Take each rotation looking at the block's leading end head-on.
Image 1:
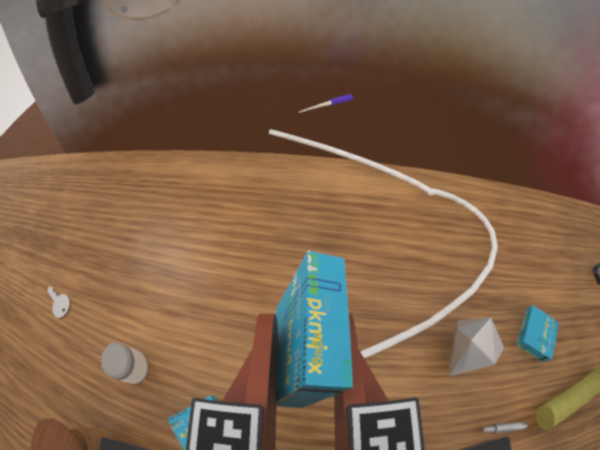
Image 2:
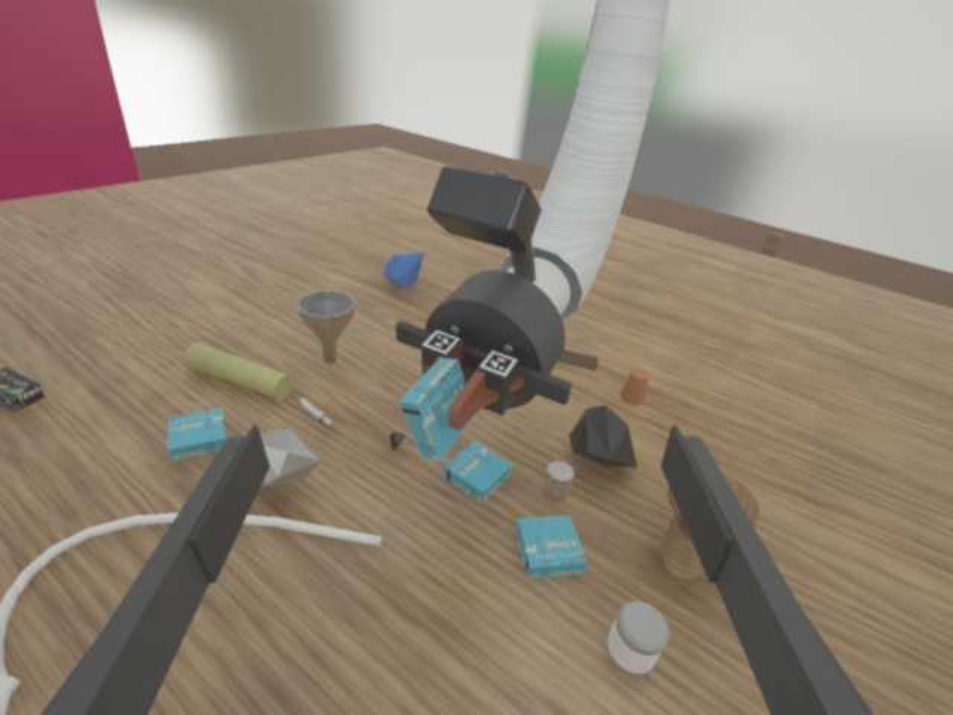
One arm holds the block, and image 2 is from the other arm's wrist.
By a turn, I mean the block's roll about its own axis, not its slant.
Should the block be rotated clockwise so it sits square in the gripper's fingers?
Yes
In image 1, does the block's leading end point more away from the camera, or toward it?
Away
